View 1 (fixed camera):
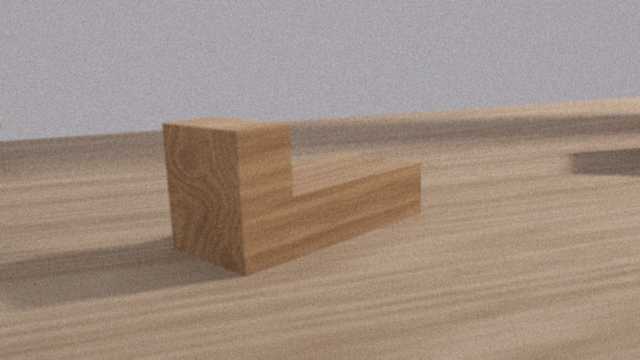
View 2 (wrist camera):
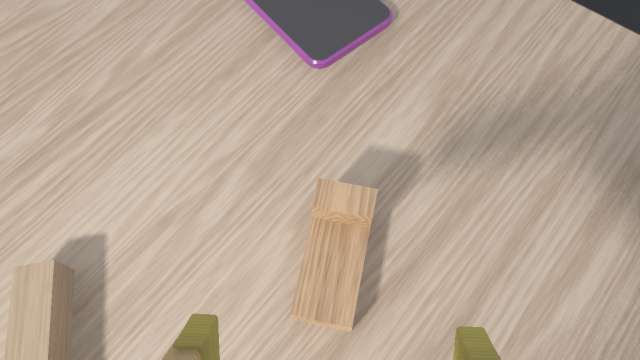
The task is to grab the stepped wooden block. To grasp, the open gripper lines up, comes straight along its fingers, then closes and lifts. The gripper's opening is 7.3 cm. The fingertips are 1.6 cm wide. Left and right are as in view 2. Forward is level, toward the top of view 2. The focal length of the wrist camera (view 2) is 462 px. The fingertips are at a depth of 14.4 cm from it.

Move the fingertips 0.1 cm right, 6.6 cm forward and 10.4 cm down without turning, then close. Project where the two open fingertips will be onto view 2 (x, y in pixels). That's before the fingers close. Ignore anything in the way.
[271, 238] and [397, 243]

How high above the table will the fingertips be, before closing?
1.0 cm

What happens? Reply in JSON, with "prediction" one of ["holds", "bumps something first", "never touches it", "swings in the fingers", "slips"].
{"prediction": "holds"}

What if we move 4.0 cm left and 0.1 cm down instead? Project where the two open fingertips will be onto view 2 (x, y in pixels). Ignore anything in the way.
[95, 341] and [322, 352]

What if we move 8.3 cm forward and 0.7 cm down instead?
[242, 125] and [423, 130]

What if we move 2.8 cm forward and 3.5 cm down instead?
[244, 278] and [424, 286]
